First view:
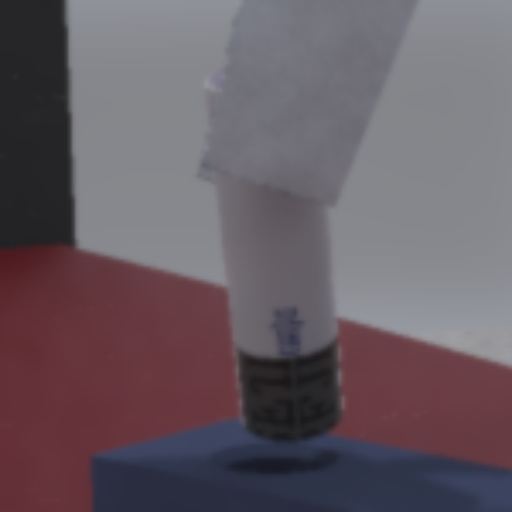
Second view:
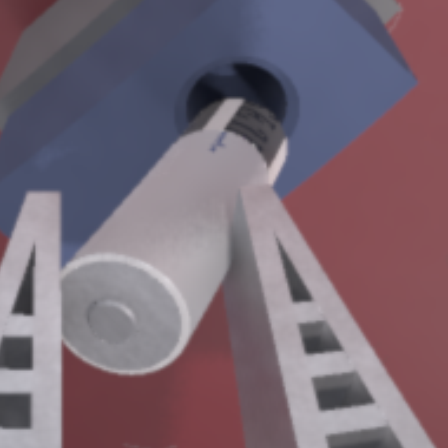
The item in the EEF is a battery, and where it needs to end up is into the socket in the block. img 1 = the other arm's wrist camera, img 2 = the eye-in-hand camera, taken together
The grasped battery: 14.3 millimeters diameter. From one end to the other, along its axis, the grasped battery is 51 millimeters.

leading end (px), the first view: [292, 418]
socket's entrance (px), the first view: [274, 457]
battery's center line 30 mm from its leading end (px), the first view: [274, 219]
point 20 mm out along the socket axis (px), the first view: [273, 317]
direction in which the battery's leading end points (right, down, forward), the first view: [0.12, 0.80, 0.59]
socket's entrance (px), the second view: [237, 112]
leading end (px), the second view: [237, 144]
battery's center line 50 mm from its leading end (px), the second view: [115, 317]
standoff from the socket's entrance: 5.6 mm
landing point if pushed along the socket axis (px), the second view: [235, 127]
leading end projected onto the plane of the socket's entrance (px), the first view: [292, 457]
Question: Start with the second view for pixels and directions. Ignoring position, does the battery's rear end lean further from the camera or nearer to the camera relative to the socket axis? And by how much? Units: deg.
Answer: nearer, 7.8°
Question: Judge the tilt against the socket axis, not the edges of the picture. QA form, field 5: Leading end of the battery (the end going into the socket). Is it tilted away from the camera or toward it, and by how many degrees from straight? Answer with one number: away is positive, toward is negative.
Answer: 7.8°
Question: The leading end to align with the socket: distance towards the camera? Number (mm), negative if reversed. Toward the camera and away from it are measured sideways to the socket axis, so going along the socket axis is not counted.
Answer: 2.5
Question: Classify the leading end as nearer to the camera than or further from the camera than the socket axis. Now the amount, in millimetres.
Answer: further, 2.5 mm
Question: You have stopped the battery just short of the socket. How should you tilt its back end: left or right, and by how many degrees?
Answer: Right, 15.0°
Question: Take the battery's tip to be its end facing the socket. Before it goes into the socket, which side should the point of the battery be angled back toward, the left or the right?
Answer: It should be angled back toward the left.
